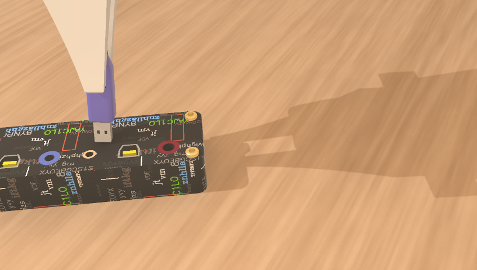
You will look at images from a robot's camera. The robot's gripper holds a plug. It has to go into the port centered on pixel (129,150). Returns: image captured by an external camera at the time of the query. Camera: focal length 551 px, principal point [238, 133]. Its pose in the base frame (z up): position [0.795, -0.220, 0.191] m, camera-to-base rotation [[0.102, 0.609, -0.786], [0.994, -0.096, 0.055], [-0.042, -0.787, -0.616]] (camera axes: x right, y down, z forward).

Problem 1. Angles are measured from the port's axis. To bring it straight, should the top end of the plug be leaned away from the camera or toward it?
Lean it 7 degrees toward the camera.
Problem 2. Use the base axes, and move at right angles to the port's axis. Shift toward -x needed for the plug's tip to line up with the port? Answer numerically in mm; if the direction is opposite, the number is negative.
-10.4
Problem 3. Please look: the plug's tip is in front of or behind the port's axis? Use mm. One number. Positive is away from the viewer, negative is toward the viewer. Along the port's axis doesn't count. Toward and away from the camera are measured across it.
12.8
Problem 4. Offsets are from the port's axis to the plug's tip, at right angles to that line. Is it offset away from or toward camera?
Away
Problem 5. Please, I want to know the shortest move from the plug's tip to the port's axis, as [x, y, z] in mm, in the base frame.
[10.4, 12.8, 0.0]
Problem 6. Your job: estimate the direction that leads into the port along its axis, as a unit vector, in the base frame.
[0.00, 0.00, -1.00]
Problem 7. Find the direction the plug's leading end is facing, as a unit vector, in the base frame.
[0.14, -0.11, -0.98]
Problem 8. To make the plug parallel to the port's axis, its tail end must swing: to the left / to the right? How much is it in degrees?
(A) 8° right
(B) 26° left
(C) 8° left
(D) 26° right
C
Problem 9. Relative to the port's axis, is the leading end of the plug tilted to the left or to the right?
Left
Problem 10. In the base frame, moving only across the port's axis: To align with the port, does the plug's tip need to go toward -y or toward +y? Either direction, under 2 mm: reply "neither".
+y
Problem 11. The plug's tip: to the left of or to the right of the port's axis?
Left
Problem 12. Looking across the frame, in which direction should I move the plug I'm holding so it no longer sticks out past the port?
To the right.
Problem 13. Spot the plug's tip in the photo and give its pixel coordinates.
[104, 138]
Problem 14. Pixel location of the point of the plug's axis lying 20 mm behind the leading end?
[101, 102]
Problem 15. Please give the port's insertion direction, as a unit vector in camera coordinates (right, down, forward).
[0.04, 0.79, 0.62]
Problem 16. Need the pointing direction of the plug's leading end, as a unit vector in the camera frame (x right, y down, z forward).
[-0.05, 0.87, 0.49]
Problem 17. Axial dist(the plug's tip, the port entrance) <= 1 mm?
Yes
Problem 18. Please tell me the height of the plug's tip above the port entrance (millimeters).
0.9 mm
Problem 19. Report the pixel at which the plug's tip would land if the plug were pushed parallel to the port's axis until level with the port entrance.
[104, 140]
